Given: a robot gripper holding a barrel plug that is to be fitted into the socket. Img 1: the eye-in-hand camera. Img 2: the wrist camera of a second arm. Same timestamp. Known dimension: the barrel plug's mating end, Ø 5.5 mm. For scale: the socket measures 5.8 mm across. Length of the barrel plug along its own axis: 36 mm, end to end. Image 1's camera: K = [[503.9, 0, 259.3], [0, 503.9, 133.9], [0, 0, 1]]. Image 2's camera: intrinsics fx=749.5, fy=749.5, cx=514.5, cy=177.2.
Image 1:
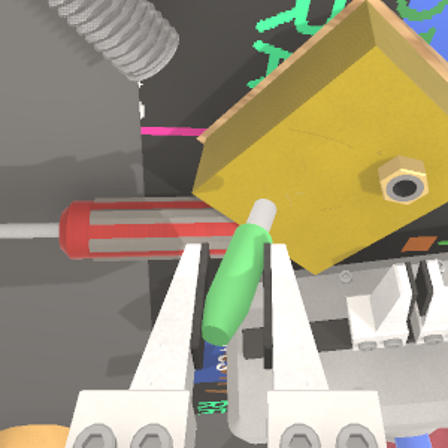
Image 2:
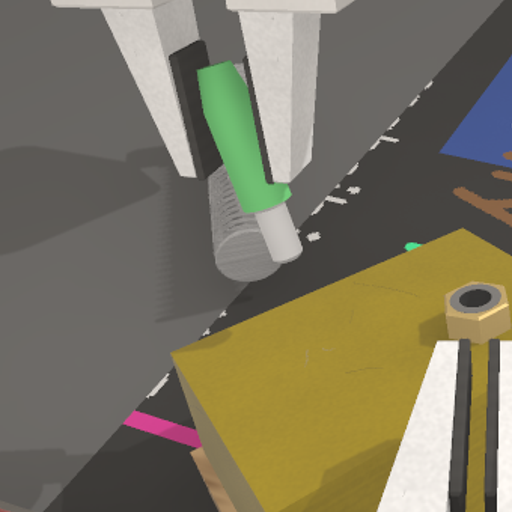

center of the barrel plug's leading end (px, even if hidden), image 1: (266, 205)
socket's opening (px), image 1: (404, 188)
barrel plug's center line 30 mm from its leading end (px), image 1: (225, 308)
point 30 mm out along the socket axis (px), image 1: (426, 295)
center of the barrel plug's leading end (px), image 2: (289, 258)
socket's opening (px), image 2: (475, 298)
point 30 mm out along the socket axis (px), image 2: (453, 139)
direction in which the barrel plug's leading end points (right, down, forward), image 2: [0.26, 0.92, 0.29]
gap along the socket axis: 8.1 mm
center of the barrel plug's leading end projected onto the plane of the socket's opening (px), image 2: (299, 296)
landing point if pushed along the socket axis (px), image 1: (268, 181)
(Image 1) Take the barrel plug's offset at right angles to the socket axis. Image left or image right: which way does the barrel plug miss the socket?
Image left
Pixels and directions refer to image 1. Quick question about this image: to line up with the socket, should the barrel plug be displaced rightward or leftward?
It should be displaced rightward.
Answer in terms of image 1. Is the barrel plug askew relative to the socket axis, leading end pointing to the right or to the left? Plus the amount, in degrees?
right, 10 degrees
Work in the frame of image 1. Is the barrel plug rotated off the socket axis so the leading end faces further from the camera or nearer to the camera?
further
